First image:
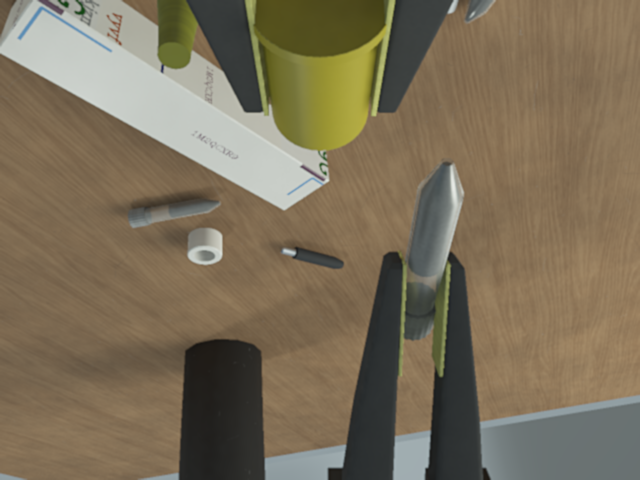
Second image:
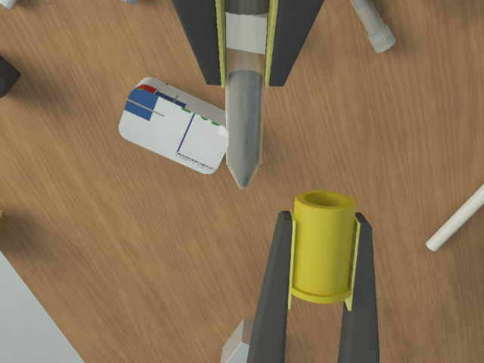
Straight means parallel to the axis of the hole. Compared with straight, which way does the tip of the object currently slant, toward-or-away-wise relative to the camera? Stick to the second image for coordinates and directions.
Away from the camera

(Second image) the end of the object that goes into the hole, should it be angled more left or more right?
right

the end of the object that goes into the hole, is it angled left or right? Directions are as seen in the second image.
left

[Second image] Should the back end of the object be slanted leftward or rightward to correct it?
It should be slanted leftward.

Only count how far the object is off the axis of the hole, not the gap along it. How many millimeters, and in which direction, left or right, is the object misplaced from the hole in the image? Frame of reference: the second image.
23.0 mm, left

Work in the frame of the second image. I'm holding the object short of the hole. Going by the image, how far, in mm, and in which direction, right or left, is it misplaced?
23.0 mm, left

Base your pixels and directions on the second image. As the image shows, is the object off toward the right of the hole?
No

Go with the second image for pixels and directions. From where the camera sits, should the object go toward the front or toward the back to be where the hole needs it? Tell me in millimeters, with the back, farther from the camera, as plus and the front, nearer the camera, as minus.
+10.3 mm

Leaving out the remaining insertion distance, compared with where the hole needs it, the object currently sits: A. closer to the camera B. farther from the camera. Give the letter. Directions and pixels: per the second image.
A

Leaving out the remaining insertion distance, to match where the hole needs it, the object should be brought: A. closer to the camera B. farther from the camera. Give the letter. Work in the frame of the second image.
B
